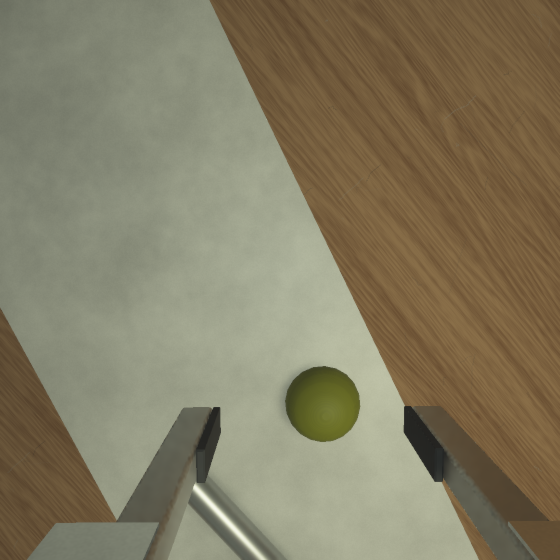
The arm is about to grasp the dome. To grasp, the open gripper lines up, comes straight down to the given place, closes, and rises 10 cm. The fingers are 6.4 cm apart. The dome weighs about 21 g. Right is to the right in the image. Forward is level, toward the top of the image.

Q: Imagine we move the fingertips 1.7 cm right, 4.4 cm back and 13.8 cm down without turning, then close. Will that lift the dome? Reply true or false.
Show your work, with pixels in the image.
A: Open fingertips: (275, 404) and (373, 403)
Their height above the table: 1.6 cm
Way in: clear.
The fingers overlap it by 1.0 cm from their tips.
They meet a corner or a slope.
That's too steep for friction to hold.
Answer: false

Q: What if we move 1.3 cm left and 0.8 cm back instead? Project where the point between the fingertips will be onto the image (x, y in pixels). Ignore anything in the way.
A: (274, 442)

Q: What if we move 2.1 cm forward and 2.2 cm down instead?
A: (308, 346)

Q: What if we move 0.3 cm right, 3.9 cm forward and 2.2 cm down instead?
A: (316, 300)

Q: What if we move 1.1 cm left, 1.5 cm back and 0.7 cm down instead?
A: (280, 450)
